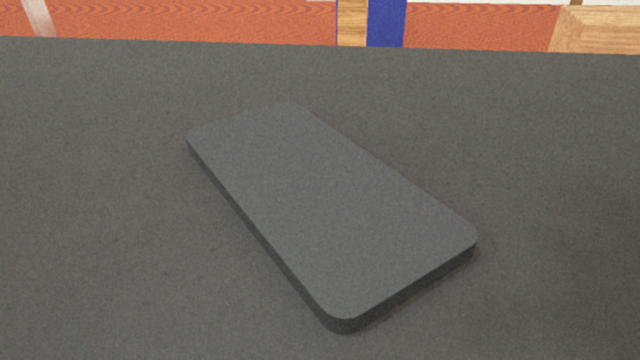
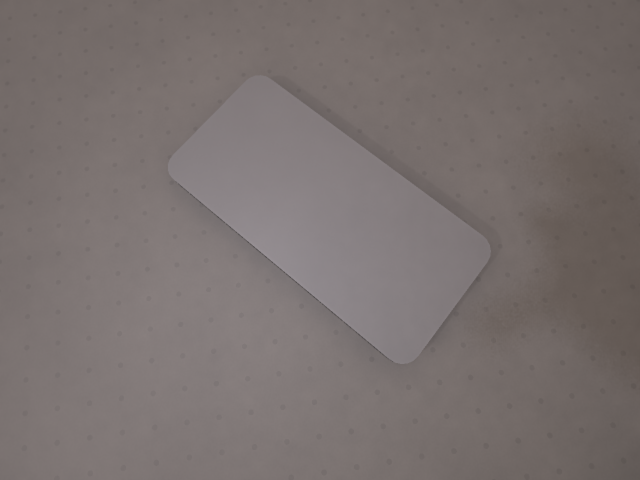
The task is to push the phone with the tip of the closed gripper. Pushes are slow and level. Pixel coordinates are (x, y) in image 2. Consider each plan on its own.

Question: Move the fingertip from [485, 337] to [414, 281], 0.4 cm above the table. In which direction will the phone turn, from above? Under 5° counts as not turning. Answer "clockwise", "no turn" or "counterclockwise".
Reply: no turn

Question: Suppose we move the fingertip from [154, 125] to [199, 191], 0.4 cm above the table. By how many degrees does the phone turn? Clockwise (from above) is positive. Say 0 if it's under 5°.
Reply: -12

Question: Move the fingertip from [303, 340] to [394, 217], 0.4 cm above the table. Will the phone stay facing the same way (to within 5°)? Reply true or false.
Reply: false

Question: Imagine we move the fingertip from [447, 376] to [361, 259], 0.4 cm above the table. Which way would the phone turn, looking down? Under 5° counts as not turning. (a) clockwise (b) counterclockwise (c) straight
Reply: c

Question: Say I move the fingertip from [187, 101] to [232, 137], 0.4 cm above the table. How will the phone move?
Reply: It slides along with almost no turn.

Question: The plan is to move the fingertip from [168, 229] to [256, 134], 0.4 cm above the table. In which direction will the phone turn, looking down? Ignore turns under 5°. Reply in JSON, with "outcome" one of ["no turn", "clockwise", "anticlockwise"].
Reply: {"outcome": "clockwise"}

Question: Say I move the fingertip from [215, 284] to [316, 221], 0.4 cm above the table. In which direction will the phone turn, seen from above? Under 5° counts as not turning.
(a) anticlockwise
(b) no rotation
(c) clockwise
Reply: b
